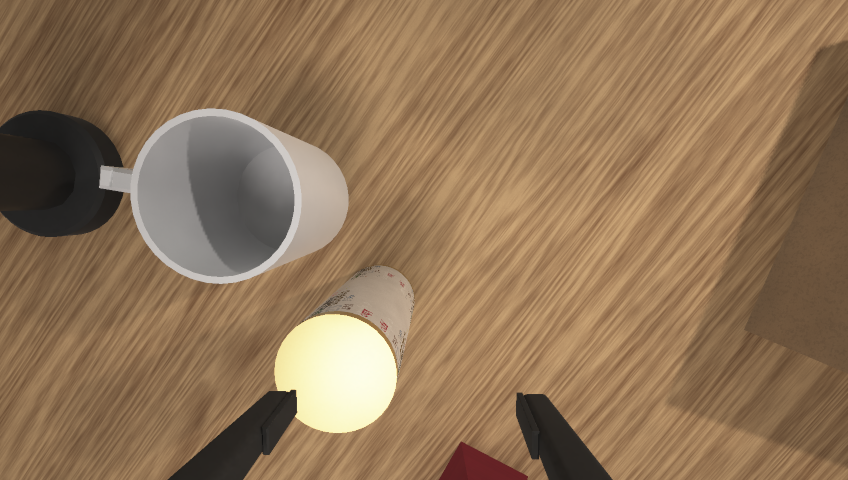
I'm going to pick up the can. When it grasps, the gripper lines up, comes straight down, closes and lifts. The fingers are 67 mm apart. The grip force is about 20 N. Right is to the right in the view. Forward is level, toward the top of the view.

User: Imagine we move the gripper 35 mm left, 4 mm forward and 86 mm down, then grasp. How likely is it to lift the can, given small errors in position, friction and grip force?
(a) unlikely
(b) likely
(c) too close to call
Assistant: c

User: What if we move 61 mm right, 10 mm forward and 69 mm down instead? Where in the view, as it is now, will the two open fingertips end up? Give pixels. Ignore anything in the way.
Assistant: [475, 309] and [619, 310]

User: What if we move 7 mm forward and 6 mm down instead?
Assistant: [302, 371] and [512, 373]
